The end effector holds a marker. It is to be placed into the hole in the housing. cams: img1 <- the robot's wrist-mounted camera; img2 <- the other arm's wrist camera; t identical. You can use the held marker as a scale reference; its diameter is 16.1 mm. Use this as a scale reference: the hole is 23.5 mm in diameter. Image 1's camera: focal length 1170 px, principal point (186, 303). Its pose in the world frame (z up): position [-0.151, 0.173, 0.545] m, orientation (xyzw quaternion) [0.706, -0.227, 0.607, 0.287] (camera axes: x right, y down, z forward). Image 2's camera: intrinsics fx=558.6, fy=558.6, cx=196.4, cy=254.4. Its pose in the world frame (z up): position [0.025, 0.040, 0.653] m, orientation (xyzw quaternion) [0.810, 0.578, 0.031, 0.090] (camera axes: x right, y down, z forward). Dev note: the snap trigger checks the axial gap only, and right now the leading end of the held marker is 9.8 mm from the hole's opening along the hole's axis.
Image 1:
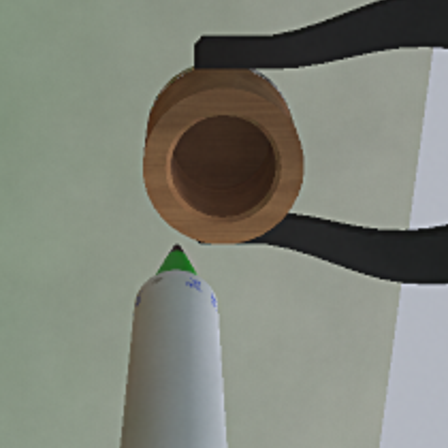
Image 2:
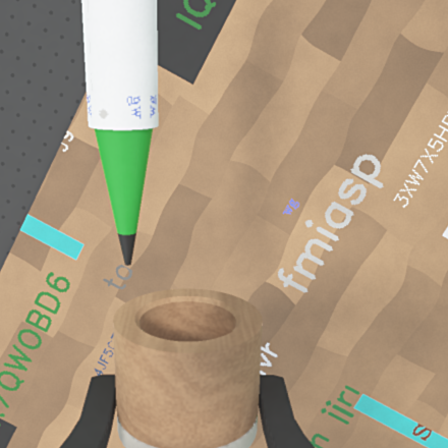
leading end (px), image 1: (177, 247)
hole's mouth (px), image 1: (223, 168)
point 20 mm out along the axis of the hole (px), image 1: (226, 195)
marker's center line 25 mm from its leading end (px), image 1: (176, 290)
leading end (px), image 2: (128, 264)
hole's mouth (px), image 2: (187, 316)
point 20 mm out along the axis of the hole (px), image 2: (188, 237)
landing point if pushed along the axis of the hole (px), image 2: (129, 300)
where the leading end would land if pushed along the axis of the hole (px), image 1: (177, 232)
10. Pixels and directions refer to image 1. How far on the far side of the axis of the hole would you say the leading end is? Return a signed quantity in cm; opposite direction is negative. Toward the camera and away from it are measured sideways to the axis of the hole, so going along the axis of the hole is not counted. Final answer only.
1.46
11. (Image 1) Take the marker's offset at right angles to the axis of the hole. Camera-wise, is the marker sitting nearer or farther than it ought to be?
farther
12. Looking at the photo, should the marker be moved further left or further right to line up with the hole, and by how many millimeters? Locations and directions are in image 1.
Further right, 10.9 mm
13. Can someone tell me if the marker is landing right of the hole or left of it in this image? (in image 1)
It's landing left of it.
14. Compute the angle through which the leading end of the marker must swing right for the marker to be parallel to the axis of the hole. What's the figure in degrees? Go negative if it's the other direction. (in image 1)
0
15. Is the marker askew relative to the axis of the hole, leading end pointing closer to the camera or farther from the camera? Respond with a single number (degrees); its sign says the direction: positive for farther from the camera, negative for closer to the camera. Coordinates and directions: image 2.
0
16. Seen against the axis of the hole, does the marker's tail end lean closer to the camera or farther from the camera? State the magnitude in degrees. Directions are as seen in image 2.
0 degrees
